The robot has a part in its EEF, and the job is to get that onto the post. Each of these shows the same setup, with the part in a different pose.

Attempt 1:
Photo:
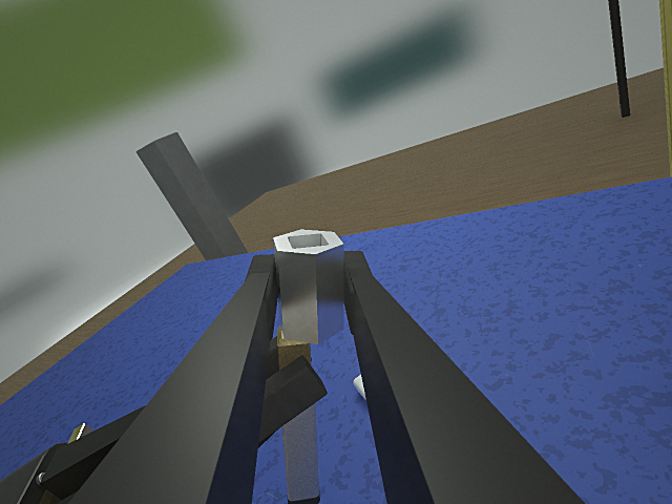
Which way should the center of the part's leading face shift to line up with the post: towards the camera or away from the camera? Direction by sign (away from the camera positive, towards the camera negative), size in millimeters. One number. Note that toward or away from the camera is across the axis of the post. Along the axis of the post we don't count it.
-0.1

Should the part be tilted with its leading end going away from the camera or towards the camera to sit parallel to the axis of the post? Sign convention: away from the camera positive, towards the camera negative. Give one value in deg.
0.0

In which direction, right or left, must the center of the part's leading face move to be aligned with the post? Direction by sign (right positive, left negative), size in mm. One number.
-7.3
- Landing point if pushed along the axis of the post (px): (311, 329)
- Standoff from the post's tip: 2.0 mm

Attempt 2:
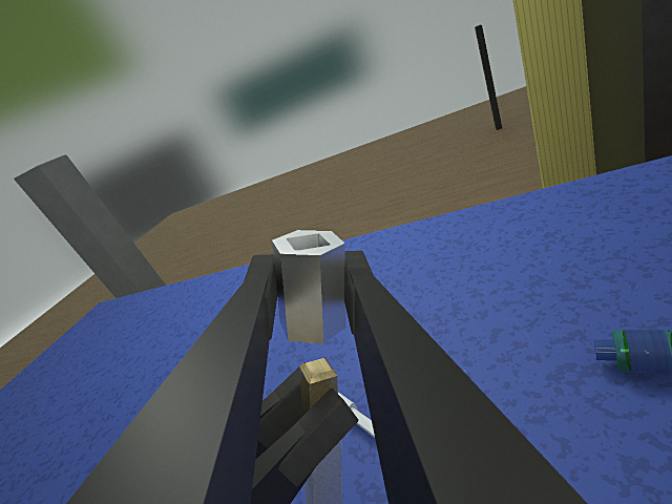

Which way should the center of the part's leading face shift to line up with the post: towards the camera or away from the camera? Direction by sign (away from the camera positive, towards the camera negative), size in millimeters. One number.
-0.8

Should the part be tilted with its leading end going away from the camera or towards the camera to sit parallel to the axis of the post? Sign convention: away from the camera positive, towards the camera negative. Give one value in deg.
-3.0

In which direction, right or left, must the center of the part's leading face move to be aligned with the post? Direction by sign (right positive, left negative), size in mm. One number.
1.5
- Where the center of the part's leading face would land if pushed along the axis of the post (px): (314, 365)
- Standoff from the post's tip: 19.3 mm

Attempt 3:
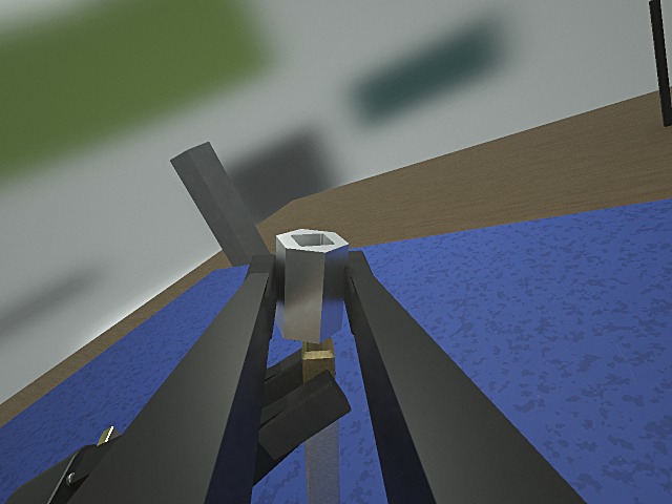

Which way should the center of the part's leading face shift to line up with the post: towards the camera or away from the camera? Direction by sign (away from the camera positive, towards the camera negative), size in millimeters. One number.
-3.5

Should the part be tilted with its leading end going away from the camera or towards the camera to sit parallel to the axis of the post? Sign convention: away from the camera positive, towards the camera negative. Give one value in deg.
0.0

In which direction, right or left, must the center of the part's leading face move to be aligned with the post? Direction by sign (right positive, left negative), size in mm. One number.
3.6
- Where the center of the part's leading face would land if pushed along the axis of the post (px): (308, 339)
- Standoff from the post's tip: 6.7 mm

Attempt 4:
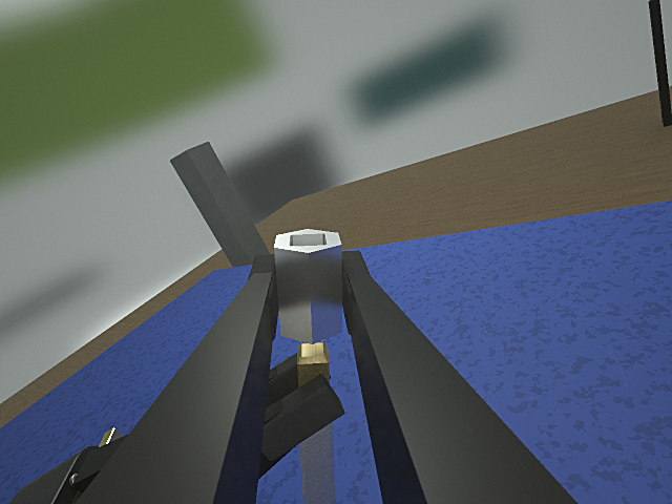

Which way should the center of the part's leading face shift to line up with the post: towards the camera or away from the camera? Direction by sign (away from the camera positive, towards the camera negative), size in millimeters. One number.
0.0

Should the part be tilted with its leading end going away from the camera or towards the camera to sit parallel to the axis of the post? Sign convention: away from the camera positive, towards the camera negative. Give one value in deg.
0.0

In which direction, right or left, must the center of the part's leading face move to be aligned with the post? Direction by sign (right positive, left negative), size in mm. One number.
0.0
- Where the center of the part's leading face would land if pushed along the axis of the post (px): (312, 349)
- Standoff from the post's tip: 11.4 mm

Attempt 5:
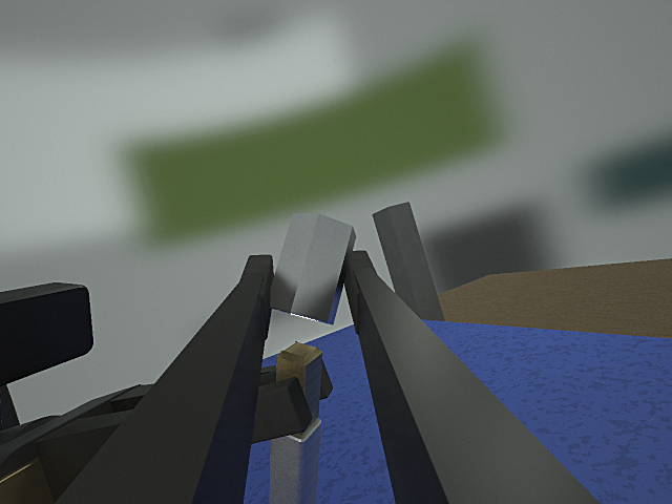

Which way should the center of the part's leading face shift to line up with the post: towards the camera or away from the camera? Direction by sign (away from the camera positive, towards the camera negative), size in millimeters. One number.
-2.1

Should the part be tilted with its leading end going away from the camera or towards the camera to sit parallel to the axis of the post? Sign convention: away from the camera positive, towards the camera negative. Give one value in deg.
22.1

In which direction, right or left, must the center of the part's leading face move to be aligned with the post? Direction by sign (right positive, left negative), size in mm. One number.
0.6
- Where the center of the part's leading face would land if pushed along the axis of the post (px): (298, 346)
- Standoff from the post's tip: 11.9 mm
